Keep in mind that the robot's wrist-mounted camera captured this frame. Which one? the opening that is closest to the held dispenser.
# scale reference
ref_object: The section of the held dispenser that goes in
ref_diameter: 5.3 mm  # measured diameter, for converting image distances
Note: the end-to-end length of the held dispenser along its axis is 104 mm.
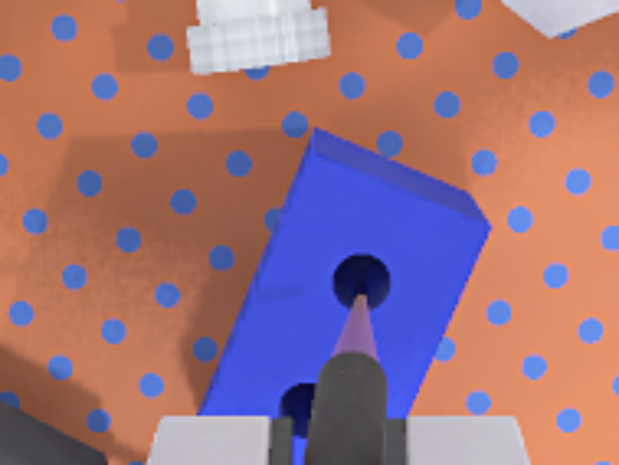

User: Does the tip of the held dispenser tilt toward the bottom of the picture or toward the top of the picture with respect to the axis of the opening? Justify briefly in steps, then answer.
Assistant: Tip at (361, 298)
50 mm back along its center line: (347, 430)
If it were straight, that would be at (368, 399)
The difference has a component of 31.4 px toward the bottom of the picture
At about 12.08 px/mm, that's 31.4 / 12.08 = 2.6 mm
Its back end leans asin(2.6 / 50) = 3° that way, so its tip points toward the top of the picture
So: Up
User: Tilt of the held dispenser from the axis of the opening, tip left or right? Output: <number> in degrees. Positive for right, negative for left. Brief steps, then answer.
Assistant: Tip at (361, 298)
50 mm back along its center line: (347, 430)
If it were straight, that would be at (368, 399)
The difference has a component of 20.9 px left
At about 12.38 px/mm, that's 20.9 / 12.38 = 1.7 mm
Its back end leans asin(1.7 / 50) = 2° that way, so its tip points right
So: 2
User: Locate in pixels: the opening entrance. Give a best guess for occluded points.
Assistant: (361, 282)
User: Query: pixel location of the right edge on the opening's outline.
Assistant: (391, 283)
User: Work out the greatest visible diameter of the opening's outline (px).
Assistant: 59 px
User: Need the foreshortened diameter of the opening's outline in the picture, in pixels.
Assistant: 58 px
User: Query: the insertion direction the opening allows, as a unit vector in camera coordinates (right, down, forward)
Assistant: [0.02, -0.28, 0.96]
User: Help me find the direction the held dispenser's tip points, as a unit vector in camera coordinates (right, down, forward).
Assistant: [0.06, -0.33, 0.94]
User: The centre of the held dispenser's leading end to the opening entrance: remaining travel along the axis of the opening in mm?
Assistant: Can't tell exactly when looking along the axis: roughly 0 to 20 mm. A side view would help.
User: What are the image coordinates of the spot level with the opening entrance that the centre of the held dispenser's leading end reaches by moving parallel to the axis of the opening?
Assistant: (360, 287)
